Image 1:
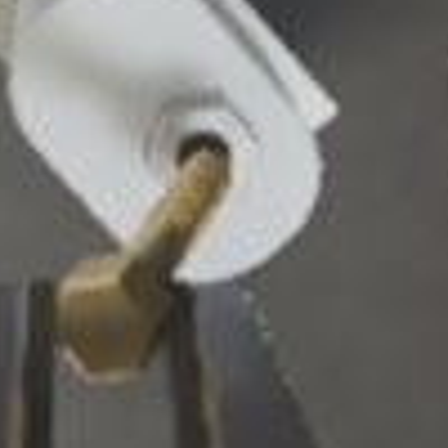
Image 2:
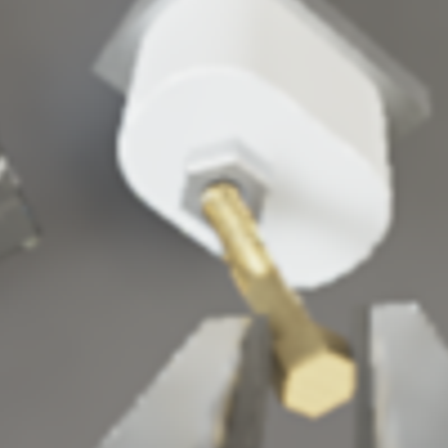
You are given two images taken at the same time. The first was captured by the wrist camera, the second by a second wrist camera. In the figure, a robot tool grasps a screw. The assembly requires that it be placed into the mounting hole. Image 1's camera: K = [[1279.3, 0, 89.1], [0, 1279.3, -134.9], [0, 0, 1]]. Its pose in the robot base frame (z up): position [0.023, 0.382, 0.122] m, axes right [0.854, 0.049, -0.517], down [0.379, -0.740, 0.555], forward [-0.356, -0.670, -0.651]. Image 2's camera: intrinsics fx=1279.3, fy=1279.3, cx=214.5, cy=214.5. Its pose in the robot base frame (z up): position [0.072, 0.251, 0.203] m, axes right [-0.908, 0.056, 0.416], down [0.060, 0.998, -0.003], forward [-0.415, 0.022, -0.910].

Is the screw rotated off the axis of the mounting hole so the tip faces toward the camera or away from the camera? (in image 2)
away
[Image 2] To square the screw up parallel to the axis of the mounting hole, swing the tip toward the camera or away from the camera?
toward
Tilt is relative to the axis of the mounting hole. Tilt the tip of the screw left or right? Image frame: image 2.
Right
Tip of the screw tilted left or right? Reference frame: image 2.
Left
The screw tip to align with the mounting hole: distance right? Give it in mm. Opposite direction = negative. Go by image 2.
1
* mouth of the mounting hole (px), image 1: [204, 158]
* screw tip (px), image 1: [211, 174]
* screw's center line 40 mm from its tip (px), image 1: [105, 325]
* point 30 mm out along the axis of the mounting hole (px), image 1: [238, 272]
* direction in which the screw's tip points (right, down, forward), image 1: [0.33, -0.11, 0.94]
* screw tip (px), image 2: [219, 203]
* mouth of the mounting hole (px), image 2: [224, 198]
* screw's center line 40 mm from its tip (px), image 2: [317, 379]
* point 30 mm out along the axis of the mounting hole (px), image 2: [212, 331]
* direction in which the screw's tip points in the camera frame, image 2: [-0.29, -0.53, 0.80]
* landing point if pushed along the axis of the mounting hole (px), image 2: [220, 192]
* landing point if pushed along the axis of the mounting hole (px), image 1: [208, 165]
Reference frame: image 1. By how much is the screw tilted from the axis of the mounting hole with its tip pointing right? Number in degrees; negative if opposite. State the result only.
18.9
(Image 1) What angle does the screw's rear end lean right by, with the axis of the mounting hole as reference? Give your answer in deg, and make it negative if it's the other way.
-18.9
